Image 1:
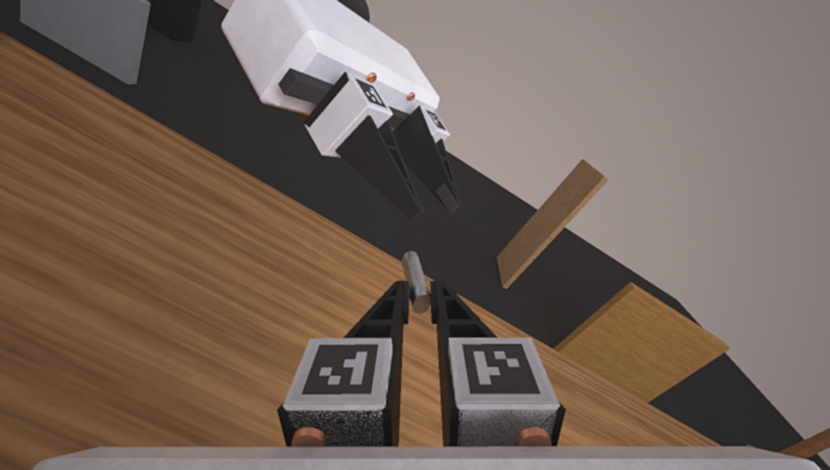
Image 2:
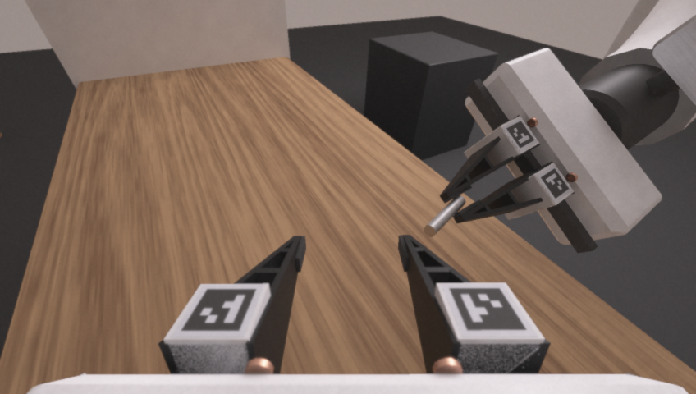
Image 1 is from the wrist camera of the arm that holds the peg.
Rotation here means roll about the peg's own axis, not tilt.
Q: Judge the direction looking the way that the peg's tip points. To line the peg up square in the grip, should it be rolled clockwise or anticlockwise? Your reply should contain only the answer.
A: anticlockwise
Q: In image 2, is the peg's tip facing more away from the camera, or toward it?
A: toward
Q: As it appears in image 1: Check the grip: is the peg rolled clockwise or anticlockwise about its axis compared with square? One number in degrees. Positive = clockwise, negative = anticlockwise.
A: +18
